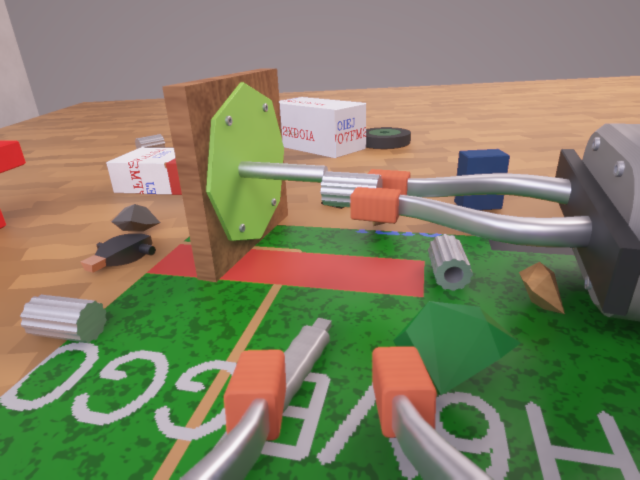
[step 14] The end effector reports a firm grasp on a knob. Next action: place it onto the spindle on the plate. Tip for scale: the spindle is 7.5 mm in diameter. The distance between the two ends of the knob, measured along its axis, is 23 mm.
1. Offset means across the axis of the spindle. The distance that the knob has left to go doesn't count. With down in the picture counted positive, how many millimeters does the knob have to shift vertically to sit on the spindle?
-6 mm

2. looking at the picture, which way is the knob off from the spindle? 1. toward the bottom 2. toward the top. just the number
1
